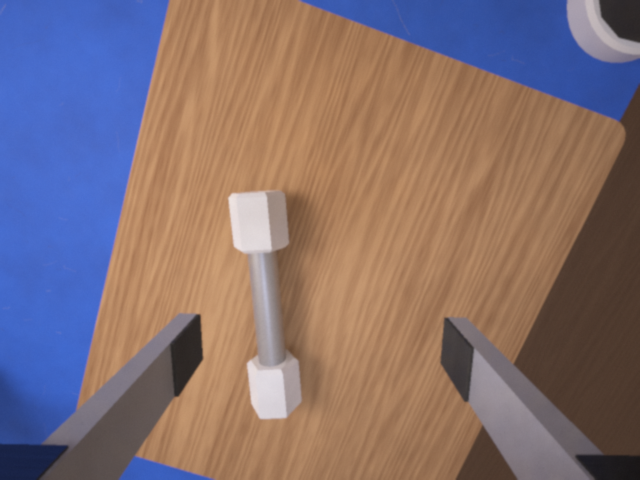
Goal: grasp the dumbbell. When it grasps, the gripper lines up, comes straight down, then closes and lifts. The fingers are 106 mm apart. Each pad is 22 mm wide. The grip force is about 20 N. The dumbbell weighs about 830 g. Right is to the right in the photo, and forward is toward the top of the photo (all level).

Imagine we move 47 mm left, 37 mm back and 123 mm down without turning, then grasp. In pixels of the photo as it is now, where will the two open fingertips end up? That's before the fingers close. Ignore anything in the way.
[202, 307] and [330, 309]

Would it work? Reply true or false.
false
